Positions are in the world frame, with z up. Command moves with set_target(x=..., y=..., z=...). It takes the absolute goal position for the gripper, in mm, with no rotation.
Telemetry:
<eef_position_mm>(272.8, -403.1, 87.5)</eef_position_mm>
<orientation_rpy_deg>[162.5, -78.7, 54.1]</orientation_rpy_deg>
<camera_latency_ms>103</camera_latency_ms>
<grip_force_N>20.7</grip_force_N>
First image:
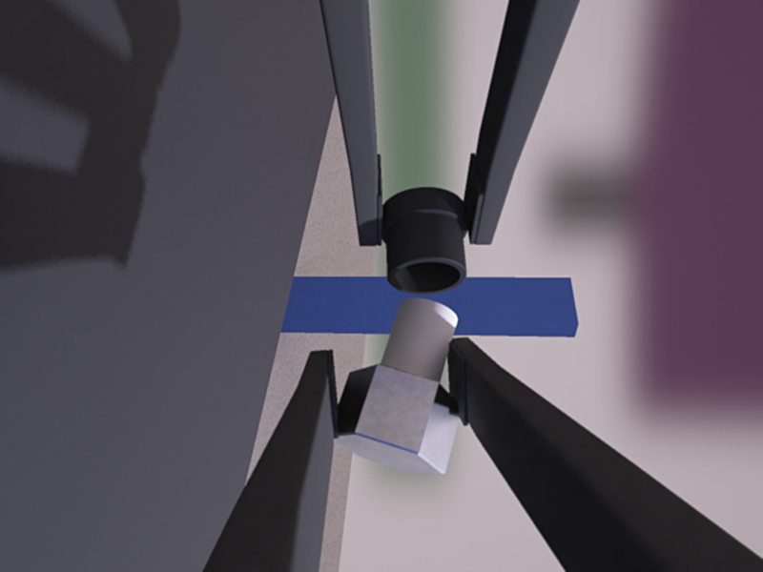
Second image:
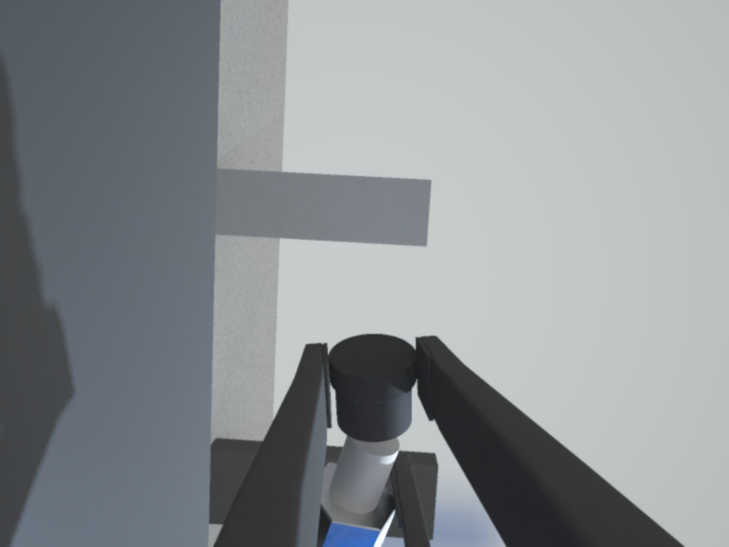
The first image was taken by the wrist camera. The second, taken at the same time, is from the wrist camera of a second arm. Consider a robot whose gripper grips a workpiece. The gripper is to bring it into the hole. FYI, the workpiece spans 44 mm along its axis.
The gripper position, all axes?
(272.8, -403.1, 87.5)
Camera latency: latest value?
103 ms
